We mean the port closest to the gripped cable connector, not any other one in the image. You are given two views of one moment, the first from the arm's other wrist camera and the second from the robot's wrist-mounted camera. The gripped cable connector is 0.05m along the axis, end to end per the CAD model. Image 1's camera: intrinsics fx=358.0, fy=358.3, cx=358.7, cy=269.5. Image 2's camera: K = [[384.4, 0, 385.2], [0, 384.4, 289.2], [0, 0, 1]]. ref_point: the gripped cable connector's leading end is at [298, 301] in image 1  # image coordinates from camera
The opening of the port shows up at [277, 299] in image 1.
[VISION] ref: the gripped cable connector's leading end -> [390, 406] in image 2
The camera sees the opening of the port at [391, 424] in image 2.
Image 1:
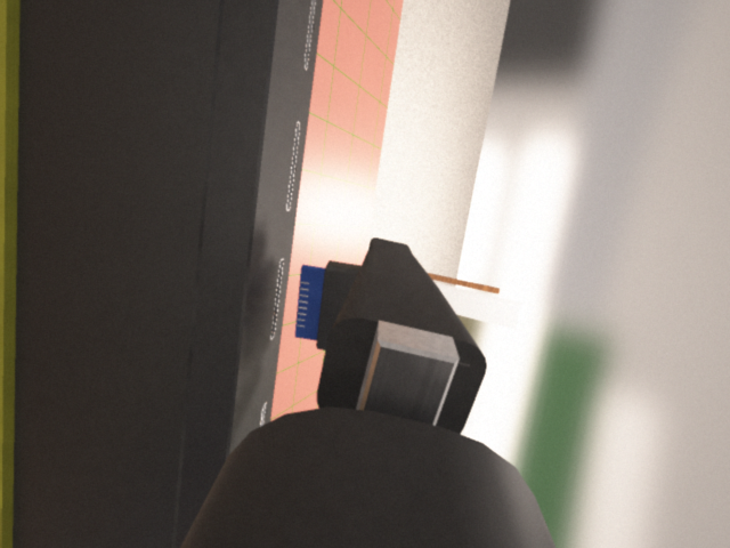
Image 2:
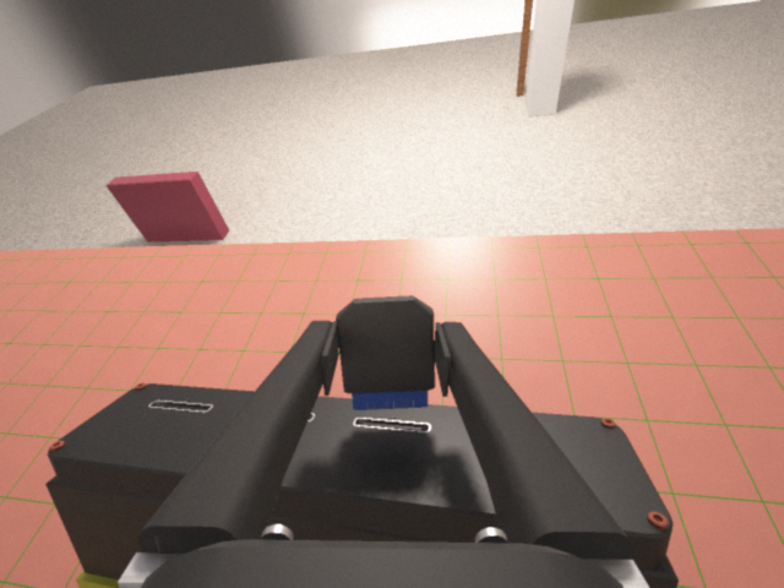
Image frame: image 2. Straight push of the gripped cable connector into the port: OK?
No. Turn the gripped cable connector 11° clockwise, as seen from its tail end. Shift the gripped cable connector 1.1 mm toward the camera. Then slide it straight in.
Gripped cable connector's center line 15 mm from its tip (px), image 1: [333, 307]
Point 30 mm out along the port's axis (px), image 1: [348, 310]
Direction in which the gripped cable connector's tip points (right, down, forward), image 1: [-0.99, -0.16, 0.02]
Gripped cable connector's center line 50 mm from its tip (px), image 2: [383, 299]
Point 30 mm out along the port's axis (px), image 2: [387, 365]
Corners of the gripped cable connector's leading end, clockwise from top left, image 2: [353, 405], [427, 401], [428, 407], [352, 411]
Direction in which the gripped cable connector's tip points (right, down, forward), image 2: [0.06, 0.94, 0.33]
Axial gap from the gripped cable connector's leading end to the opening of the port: 8.9 mm
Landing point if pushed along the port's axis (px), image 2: [391, 423]
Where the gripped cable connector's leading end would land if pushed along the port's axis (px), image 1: [277, 298]
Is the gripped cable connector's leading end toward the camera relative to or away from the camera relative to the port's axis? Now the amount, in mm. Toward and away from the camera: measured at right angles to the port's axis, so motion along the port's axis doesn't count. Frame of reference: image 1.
Away, 1.0 mm
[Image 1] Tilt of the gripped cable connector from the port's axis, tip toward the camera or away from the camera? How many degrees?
0°
